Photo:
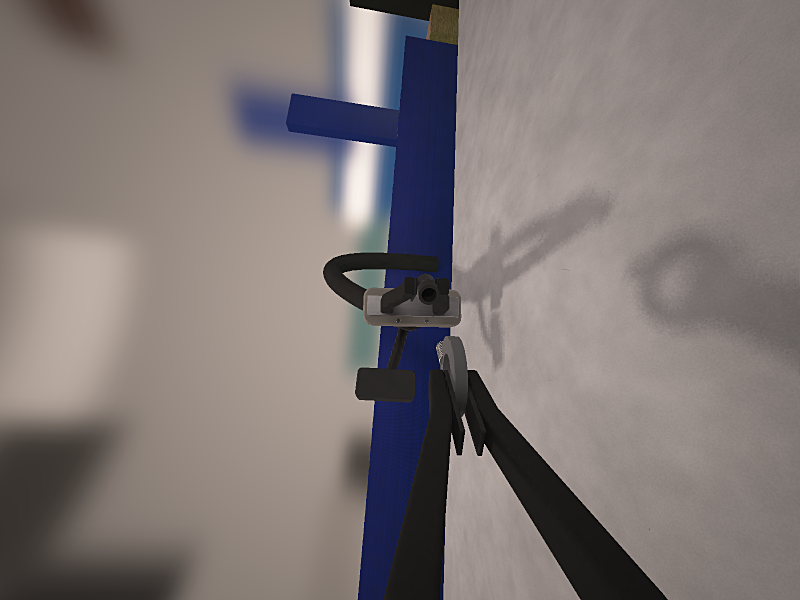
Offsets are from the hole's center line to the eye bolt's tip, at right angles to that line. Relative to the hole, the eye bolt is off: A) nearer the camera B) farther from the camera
B
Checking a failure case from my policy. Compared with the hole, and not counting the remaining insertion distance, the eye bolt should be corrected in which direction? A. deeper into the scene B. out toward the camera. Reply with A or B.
B
